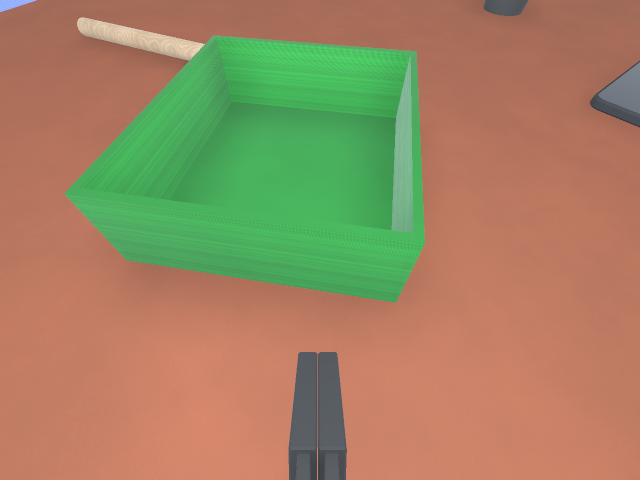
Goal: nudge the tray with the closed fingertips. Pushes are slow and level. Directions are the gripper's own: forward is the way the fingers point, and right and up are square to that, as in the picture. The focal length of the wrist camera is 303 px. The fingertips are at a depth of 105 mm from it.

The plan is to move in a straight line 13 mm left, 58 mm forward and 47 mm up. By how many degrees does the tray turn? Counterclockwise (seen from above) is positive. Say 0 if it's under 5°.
0

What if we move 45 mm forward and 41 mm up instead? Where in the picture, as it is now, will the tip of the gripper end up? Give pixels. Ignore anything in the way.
(318, 225)

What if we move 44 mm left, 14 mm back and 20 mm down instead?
(179, 452)

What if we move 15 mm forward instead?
(317, 342)

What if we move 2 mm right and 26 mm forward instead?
(321, 327)

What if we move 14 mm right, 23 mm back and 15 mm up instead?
(370, 376)
